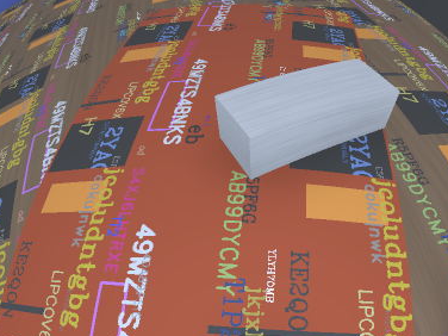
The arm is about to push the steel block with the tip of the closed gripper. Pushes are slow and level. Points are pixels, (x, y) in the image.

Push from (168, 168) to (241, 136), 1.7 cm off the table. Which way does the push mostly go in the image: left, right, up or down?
right

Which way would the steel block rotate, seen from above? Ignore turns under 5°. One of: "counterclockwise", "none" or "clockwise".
none
